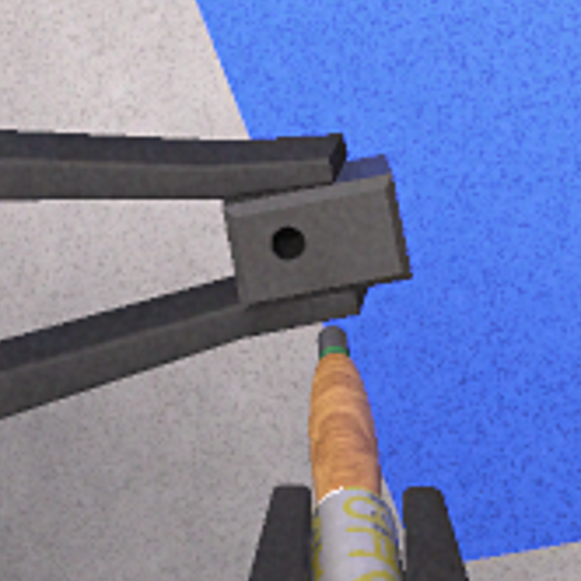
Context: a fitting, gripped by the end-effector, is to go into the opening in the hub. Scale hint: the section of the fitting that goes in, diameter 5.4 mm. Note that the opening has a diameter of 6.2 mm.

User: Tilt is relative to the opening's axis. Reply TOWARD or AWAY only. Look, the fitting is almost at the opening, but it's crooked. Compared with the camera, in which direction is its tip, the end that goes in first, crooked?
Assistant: TOWARD
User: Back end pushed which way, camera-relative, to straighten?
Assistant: Toward the camera.
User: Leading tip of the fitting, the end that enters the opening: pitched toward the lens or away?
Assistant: Toward the lens
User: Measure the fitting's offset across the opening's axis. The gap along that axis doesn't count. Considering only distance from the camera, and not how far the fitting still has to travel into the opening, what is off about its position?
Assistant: It is too far from the camera
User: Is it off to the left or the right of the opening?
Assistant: right
